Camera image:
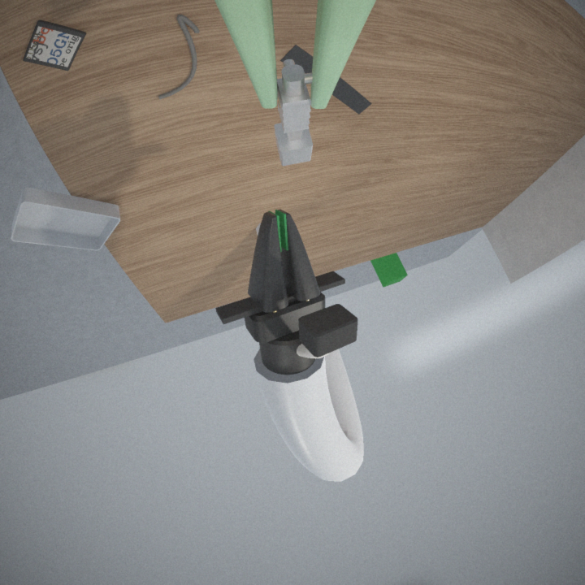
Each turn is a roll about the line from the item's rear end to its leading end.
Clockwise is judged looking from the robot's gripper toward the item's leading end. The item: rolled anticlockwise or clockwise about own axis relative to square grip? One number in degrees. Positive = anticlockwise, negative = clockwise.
13
